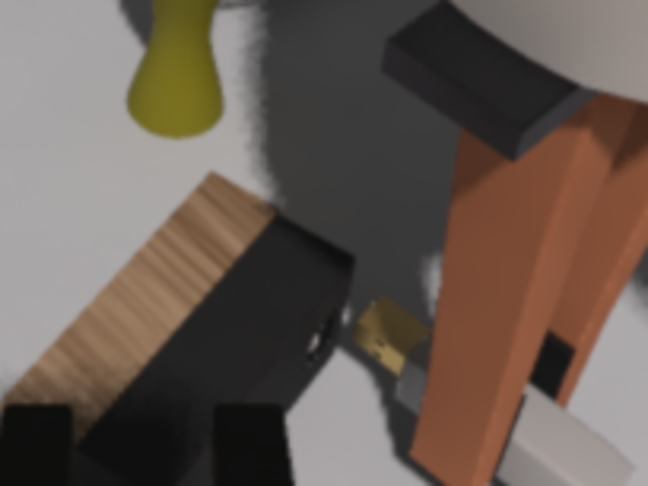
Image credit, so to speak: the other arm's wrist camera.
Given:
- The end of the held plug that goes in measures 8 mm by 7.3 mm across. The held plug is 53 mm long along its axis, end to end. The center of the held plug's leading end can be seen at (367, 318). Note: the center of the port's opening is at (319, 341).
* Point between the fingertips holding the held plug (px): (488, 431)
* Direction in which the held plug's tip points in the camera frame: [-0.71, -0.57, 0.40]
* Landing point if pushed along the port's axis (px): (344, 305)
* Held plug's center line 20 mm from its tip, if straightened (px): (464, 373)
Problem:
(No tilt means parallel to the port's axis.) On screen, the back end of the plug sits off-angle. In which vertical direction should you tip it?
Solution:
Up
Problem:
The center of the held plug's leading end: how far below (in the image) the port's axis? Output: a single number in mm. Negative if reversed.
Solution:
-7.7
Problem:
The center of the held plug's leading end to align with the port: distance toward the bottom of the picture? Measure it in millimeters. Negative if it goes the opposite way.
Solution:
7.7
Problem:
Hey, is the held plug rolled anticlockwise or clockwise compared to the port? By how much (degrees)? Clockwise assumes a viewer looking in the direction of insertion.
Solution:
Can't tell exactly from this view: probably between 14.0° clockwise and 20.0° anticlockwise. I'd look again from closer, or from another side.
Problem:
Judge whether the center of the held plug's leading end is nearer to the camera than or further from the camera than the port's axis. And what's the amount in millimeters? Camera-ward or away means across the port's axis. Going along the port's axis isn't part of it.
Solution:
Can't tell exactly from this view: somewhere between 1.0 mm nearer and 10.0 mm further. I'd look again from closer, or from another side.
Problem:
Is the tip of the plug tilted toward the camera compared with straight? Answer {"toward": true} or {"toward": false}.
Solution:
{"toward": false}
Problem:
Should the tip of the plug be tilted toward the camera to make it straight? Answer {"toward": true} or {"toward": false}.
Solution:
{"toward": true}
